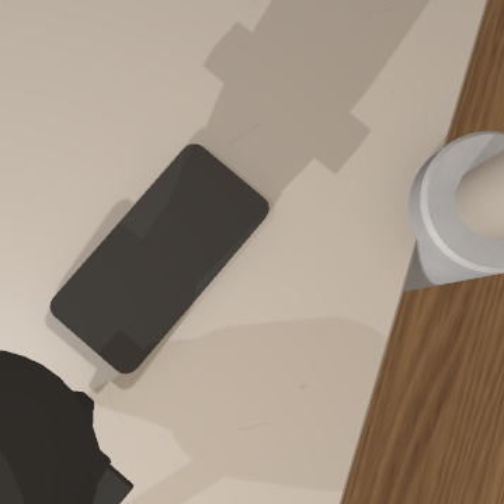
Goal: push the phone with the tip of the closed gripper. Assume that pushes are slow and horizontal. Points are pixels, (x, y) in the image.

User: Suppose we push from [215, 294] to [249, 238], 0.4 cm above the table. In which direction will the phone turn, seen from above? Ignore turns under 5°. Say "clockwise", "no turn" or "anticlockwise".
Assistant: no turn
